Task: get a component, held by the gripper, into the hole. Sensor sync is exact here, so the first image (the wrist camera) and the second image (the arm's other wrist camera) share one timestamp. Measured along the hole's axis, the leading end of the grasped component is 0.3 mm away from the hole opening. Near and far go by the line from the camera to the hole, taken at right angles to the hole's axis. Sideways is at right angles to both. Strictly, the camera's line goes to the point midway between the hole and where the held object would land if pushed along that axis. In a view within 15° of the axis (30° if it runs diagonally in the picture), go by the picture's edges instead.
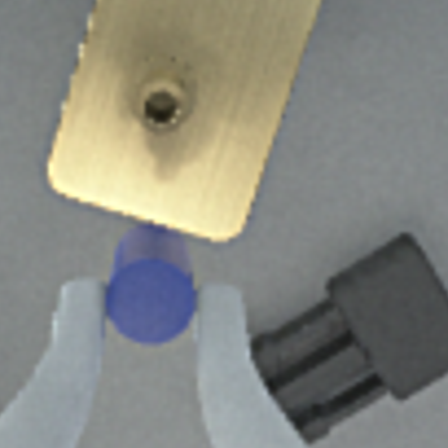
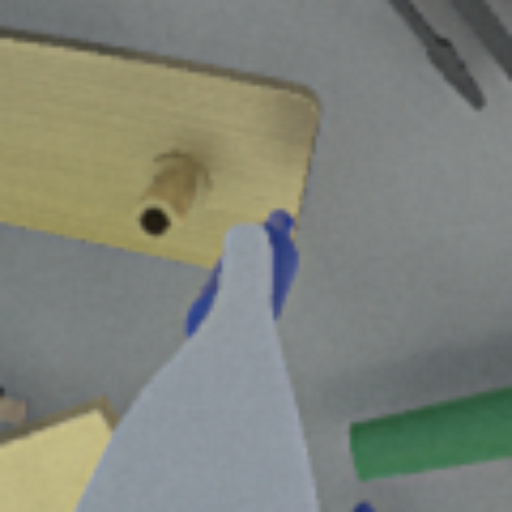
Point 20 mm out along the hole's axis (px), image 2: (124, 271)
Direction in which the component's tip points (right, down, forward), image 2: [0.20, -0.47, 0.86]
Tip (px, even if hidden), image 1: (153, 238)
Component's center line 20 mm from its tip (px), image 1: (152, 267)
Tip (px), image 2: (280, 221)
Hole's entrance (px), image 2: (154, 222)
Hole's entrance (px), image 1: (161, 107)

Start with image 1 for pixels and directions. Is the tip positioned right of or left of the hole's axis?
Left
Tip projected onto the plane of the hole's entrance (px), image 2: (281, 221)
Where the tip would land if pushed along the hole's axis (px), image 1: (153, 238)

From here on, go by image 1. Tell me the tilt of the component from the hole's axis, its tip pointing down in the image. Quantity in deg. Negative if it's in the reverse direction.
+4.2

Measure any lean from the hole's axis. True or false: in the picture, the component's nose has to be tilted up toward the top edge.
True
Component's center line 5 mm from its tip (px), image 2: (275, 233)
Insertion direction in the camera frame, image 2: [0.13, -0.47, 0.87]
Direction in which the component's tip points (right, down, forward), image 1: [0.01, -0.30, 0.95]
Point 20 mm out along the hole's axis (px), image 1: (160, 128)

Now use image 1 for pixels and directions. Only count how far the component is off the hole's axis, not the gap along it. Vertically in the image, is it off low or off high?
Low

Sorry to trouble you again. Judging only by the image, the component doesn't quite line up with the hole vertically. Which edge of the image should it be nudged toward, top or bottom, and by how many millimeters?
Top, 21.0 mm
